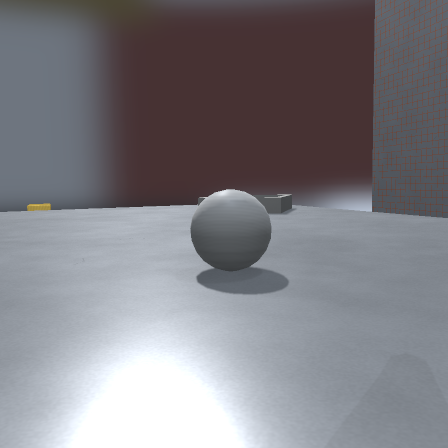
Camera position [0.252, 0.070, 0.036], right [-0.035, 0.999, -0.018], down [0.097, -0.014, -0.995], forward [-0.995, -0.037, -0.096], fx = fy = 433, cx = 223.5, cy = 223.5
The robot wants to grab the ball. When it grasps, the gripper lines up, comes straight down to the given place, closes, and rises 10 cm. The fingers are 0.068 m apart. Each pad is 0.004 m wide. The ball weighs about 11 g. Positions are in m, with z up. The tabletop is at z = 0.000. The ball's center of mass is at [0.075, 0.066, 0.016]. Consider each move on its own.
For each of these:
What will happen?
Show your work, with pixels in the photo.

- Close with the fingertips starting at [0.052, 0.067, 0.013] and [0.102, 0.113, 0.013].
Open fingertips: [233, 231] and [364, 246]
Their height above the table: 0.013 m
Way in: clear.
The fingers overlap it by 0.012 m from their tips.
They only catch its edge, so the first finger pushes it aside.
Answer: A finger catches its edge, and pushes it aside.

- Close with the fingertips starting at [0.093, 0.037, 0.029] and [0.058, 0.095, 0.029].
Open fingertips: [150, 203] and [296, 197]
Their height above the table: 0.029 m
Way in: clear.
The fingers overlap it by 0.004 m from their tips.
They meet a corner or a slope.
That's too steep for friction to hold.
Answer: It slips out of the fingers as they lift.
